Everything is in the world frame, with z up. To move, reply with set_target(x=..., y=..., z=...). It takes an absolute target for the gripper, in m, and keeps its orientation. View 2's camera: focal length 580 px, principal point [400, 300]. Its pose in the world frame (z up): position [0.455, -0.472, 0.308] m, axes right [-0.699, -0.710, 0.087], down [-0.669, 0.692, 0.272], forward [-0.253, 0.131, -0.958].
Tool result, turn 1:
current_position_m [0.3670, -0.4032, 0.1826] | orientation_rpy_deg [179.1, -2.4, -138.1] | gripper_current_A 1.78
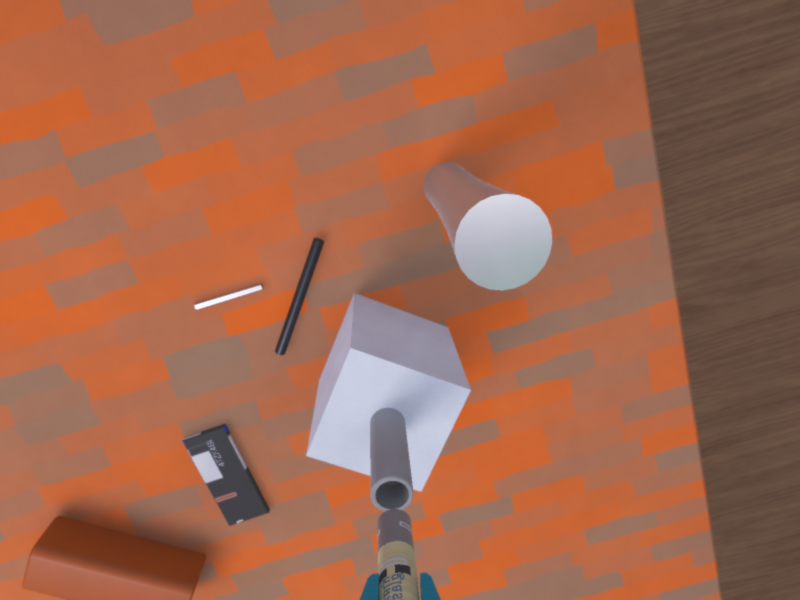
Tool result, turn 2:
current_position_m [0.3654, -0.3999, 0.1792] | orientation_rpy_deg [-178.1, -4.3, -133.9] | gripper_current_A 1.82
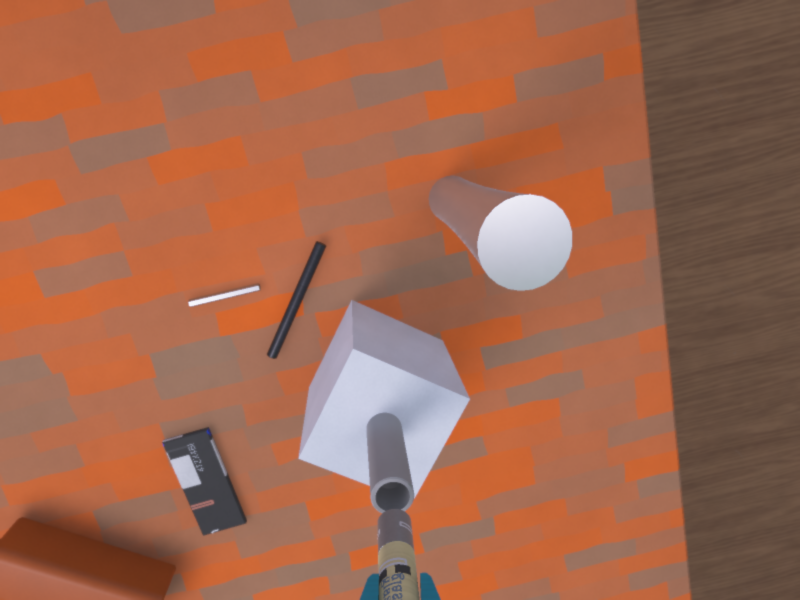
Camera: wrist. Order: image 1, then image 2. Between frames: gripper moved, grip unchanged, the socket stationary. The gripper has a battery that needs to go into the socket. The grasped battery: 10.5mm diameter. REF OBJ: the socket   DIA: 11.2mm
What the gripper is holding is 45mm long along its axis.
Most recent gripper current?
1.82 A
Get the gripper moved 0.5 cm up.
set_target(x=0.3654, y=-0.3999, z=0.1842)
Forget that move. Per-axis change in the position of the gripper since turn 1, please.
[-0.0016, 0.0033, -0.0034]
